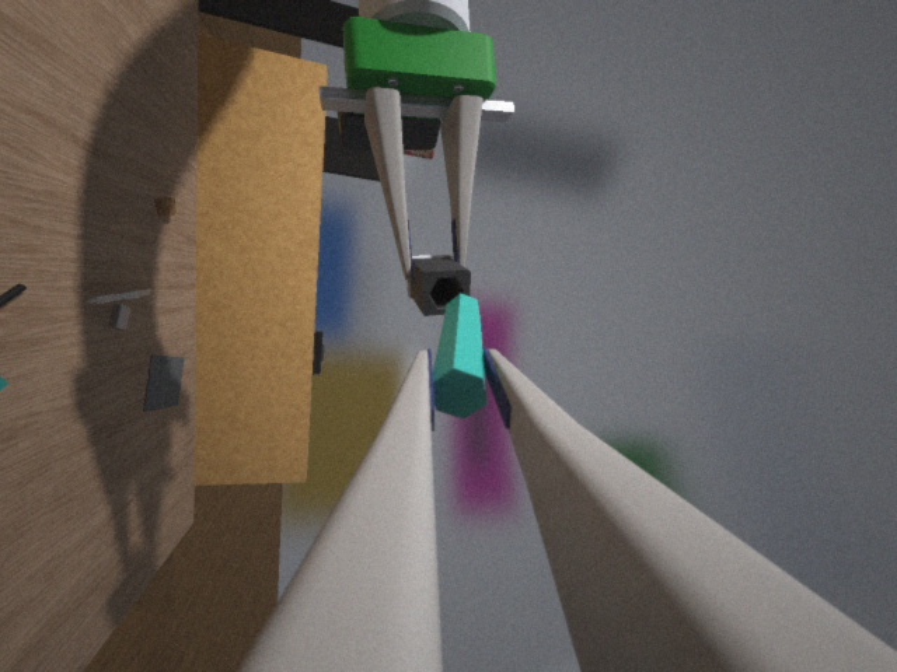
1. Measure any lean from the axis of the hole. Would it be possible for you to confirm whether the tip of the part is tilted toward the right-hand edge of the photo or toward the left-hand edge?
It is tilted toward the right-hand edge.
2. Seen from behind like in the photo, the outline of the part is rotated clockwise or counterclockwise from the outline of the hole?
clockwise
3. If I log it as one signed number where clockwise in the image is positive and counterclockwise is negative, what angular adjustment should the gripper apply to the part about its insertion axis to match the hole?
-19.4°
